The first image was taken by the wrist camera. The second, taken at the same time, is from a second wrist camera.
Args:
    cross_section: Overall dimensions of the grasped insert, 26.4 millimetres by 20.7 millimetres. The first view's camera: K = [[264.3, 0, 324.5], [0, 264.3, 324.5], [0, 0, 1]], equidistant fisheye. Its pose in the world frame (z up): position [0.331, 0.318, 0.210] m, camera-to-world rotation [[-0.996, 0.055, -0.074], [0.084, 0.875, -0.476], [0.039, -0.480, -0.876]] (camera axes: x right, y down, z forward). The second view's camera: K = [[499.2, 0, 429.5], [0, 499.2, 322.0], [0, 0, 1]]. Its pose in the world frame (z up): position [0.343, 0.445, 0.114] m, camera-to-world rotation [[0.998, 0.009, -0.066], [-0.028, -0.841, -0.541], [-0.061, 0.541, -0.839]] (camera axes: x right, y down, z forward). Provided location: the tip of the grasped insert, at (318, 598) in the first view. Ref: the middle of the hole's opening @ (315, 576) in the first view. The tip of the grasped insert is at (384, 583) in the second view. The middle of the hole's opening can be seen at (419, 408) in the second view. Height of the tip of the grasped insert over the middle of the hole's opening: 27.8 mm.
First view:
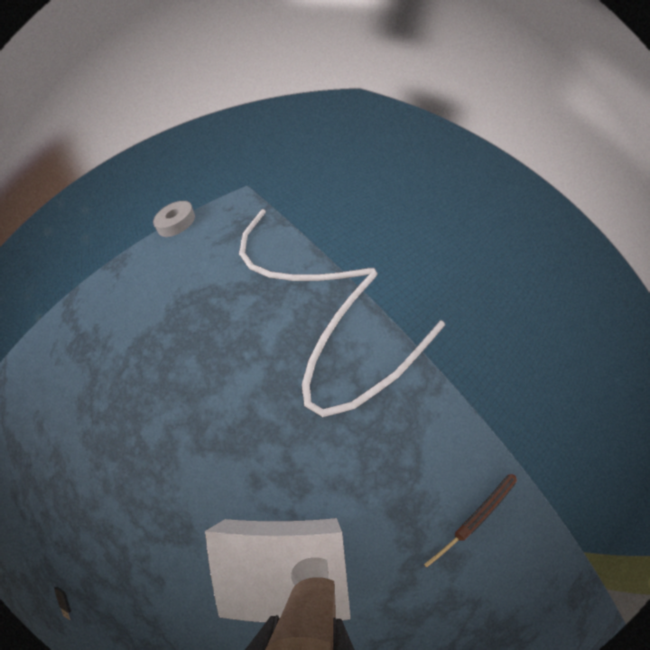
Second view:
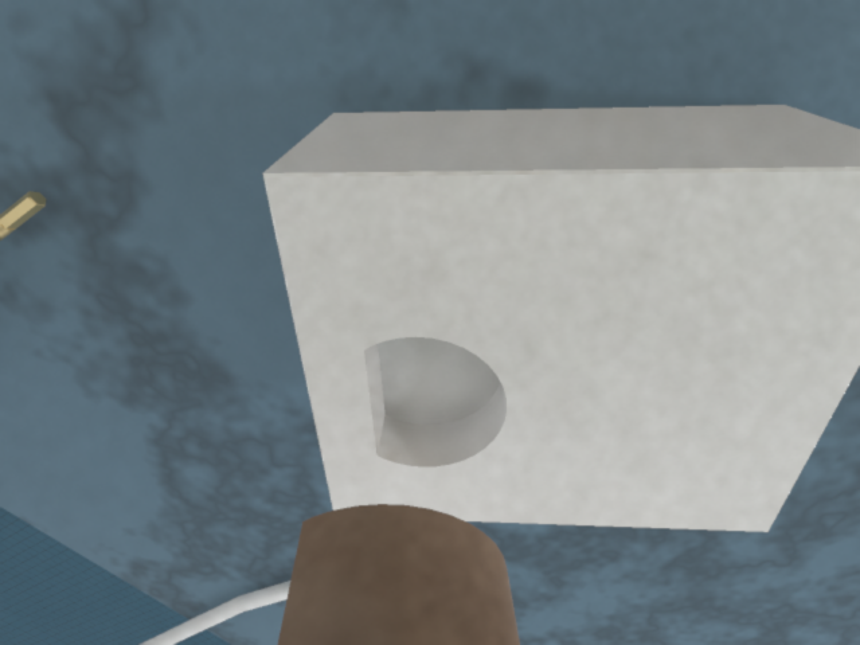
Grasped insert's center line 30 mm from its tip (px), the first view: (312, 632)
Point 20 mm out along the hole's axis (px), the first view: (315, 591)
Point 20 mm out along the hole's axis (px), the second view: (407, 521)
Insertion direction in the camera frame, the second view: [0.06, -0.54, 0.84]
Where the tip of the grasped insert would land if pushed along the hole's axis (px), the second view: (409, 407)
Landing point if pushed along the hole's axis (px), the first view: (317, 576)
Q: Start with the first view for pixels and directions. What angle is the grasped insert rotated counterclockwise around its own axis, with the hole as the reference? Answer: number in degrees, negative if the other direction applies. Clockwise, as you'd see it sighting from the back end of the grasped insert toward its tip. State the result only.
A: -3
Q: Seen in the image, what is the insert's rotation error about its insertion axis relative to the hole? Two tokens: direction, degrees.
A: clockwise 3
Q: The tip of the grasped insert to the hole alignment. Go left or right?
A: Left
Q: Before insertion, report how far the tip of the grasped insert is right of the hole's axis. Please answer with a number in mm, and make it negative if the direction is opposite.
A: 2
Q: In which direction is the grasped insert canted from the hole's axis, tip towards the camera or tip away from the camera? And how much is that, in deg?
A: 0°
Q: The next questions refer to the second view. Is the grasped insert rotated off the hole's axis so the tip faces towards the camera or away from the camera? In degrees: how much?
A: Away, 1°
